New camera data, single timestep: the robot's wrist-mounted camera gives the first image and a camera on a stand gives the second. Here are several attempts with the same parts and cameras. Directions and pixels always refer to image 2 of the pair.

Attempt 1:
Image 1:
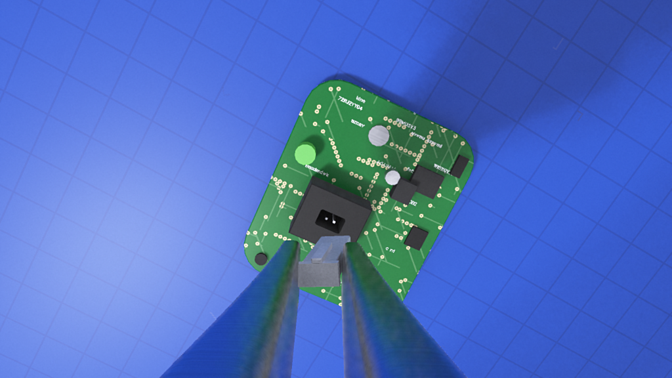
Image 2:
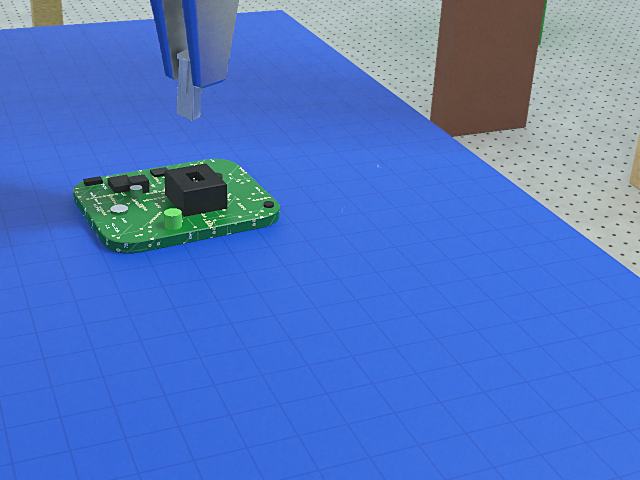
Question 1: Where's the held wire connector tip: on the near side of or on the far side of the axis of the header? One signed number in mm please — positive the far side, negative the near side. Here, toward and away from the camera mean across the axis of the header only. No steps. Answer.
0
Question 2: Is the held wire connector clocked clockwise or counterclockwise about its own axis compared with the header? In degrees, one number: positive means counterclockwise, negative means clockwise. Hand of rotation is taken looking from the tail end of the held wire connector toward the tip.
30
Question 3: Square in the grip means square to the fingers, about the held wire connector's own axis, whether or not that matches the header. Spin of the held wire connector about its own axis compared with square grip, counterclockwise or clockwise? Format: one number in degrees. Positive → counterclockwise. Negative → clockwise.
6
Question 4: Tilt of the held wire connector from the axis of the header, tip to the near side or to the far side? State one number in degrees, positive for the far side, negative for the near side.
10
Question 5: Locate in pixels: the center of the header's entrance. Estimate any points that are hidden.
(195, 176)
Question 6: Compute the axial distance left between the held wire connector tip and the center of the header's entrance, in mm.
29

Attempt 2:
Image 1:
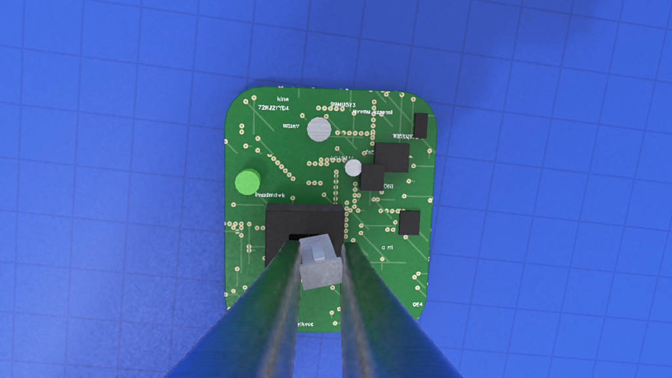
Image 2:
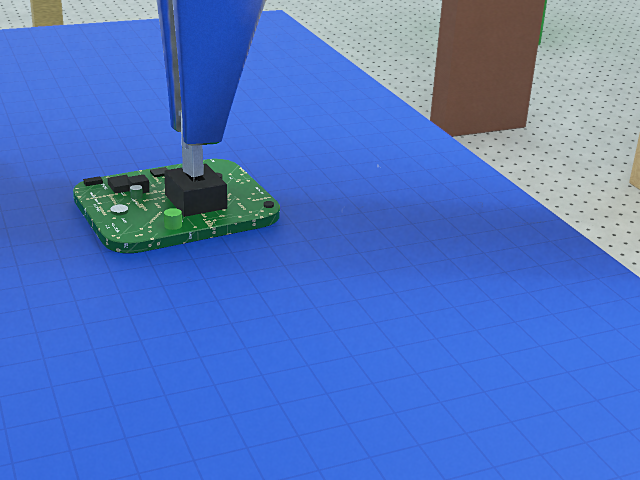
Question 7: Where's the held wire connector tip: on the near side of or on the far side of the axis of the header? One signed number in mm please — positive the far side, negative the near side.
3
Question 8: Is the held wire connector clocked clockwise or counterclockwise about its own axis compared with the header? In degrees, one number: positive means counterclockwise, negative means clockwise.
11
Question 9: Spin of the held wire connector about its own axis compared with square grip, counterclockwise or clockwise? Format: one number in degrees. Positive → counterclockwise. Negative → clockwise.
12
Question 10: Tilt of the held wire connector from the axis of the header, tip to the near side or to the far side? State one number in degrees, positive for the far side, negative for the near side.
-1
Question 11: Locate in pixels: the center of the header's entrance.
(195, 176)
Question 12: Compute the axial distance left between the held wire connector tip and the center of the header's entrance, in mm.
0

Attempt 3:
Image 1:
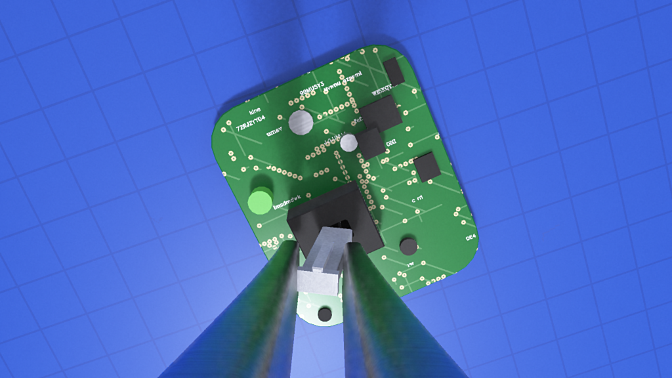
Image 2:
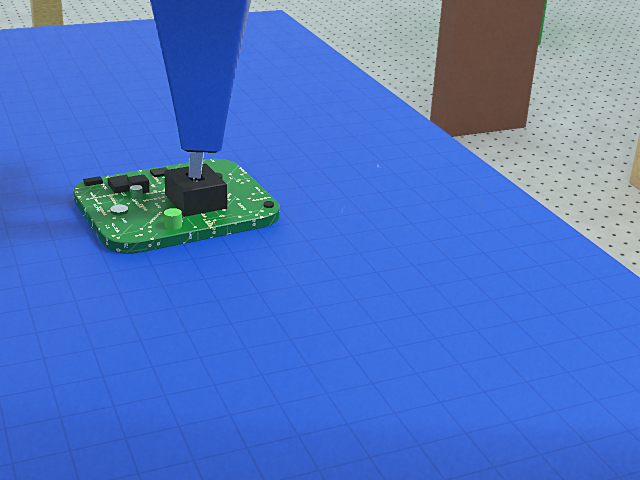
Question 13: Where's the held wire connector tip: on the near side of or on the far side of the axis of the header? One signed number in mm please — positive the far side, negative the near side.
0
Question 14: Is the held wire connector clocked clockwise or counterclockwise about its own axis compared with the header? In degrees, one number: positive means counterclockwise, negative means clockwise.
-26
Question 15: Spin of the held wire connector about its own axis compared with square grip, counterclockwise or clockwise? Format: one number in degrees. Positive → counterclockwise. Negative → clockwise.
1
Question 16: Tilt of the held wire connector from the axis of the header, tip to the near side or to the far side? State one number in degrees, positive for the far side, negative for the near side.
13
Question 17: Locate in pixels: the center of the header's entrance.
(195, 176)
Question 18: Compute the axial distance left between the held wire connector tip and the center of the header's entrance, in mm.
2

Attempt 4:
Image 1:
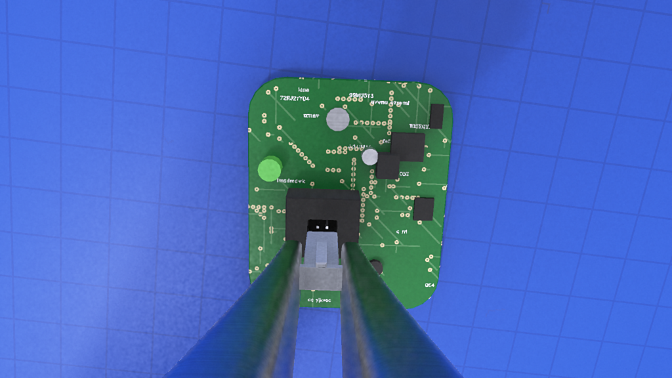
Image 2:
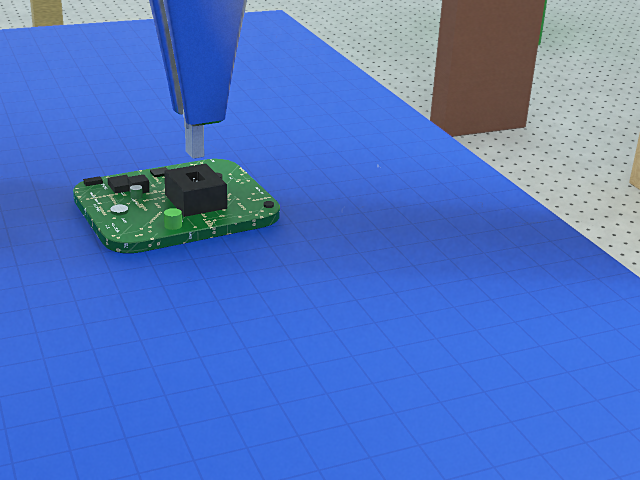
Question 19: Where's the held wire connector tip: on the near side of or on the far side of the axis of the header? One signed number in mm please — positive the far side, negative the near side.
0
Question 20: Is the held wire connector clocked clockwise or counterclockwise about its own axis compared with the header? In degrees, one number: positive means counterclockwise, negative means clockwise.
0
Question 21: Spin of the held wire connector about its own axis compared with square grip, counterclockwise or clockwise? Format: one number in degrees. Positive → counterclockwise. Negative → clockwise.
0
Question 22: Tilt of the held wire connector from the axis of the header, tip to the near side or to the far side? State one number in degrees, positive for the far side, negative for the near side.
0
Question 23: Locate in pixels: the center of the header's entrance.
(195, 176)
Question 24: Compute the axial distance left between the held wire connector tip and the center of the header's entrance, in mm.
11
